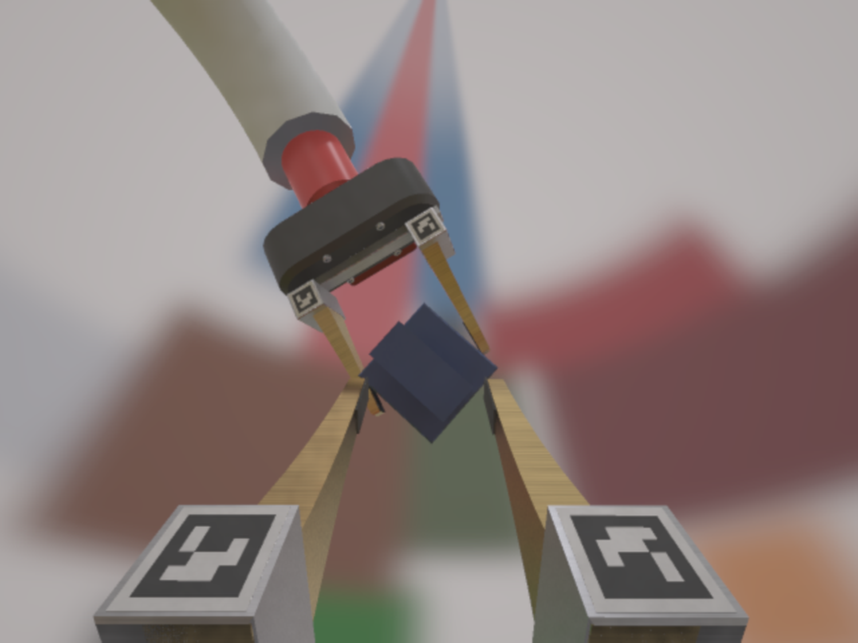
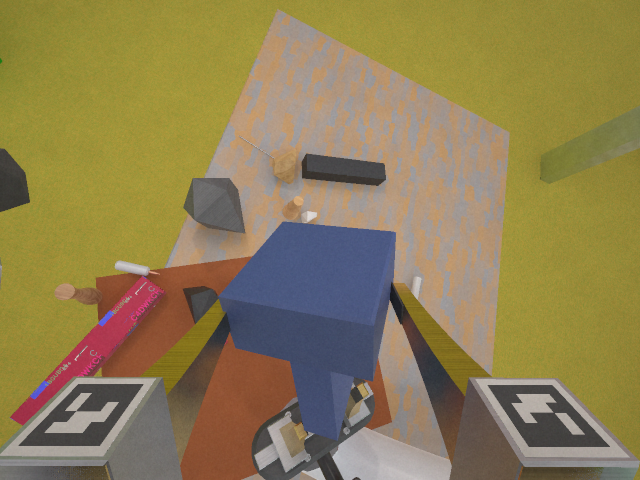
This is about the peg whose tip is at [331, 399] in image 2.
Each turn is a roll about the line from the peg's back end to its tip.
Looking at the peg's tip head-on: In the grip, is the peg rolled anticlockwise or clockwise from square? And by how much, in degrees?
18 degrees anticlockwise
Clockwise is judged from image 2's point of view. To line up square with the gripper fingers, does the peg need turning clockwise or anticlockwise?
anticlockwise
